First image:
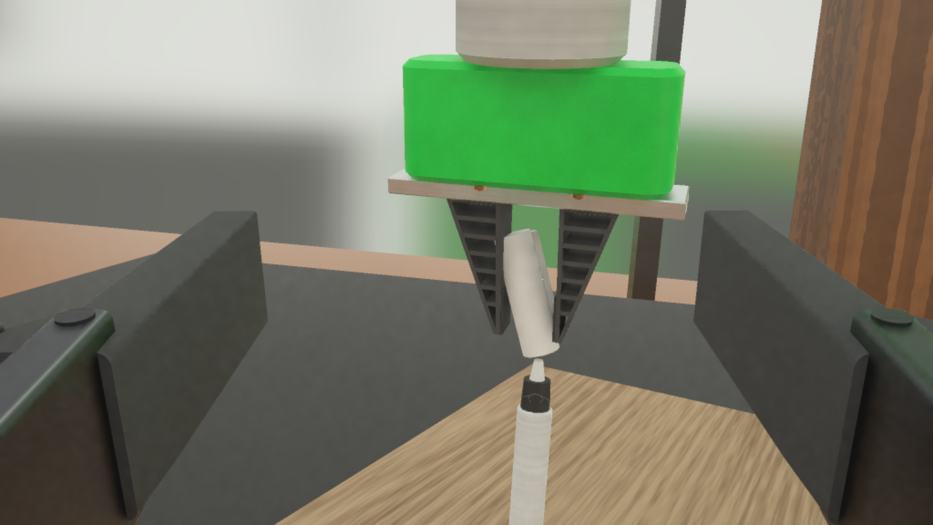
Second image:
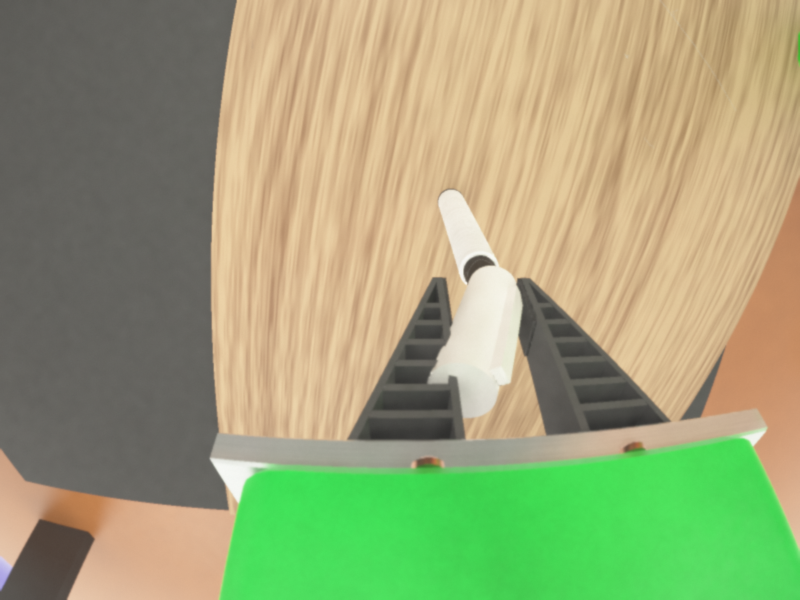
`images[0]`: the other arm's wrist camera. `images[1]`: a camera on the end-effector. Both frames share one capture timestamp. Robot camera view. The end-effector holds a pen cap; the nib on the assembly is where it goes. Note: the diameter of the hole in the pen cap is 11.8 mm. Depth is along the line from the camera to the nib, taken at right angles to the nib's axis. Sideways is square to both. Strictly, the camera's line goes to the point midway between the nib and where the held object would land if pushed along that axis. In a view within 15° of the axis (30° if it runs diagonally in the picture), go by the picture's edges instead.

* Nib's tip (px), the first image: (538, 360)
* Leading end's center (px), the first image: (541, 351)
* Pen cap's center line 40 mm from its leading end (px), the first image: (515, 248)
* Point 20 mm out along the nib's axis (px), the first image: (542, 307)
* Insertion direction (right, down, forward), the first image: [-0.05, 0.98, 0.19]
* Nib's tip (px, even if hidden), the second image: (489, 296)
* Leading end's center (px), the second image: (492, 288)
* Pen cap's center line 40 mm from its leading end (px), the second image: (467, 374)
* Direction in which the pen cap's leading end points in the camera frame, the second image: [0.31, -0.46, 0.83]
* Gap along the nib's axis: 2.2 mm
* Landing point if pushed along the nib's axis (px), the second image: (491, 284)
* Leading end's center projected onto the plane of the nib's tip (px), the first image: (540, 357)

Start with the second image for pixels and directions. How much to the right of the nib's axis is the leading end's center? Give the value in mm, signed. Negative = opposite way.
1.7

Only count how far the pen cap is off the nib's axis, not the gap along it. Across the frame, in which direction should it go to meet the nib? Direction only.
left

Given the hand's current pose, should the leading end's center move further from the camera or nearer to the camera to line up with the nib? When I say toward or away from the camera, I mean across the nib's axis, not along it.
Further

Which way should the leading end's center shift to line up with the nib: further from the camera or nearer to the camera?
Further

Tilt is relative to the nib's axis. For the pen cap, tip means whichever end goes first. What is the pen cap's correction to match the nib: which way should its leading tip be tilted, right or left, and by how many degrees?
Left, 17 degrees

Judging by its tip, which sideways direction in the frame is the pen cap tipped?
Right

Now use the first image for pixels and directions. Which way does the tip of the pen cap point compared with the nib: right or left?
Right

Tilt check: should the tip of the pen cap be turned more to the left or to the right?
left

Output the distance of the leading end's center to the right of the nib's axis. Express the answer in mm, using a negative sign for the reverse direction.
0.8

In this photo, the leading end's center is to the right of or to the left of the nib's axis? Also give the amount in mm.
Right, 0.8 mm
